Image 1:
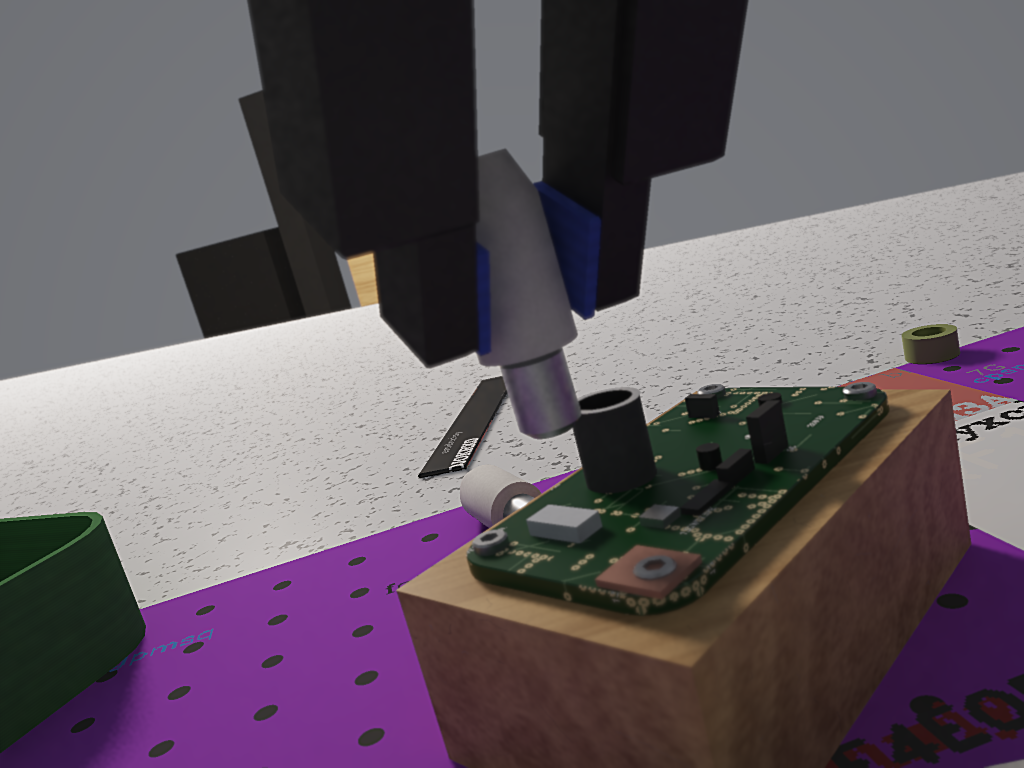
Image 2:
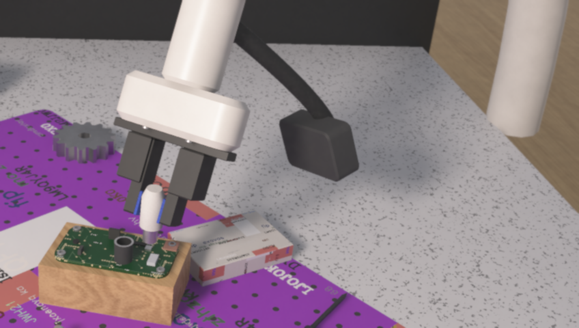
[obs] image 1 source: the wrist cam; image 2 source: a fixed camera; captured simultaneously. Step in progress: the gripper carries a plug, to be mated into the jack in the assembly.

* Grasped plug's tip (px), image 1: (552, 429)
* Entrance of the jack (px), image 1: (603, 400)
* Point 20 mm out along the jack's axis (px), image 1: (577, 290)
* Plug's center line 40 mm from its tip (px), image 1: (479, 183)
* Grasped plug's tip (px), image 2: (149, 241)
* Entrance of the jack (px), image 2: (123, 241)
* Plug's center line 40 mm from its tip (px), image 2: (154, 193)
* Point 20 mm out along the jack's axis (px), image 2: (124, 217)
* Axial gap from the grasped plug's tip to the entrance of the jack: 1.5 mm
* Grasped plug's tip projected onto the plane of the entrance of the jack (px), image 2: (149, 243)
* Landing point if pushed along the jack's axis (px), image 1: (554, 438)
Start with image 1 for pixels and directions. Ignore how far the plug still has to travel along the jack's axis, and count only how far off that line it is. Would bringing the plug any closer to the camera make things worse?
Yes
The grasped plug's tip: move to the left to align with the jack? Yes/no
No
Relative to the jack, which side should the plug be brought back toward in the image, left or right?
Right
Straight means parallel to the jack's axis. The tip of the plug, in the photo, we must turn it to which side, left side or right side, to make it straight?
left
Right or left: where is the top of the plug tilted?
left
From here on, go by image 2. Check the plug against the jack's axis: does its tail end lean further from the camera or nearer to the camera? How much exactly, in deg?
Nearer, 1 degree
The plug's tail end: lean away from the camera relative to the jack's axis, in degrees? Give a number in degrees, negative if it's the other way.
-1
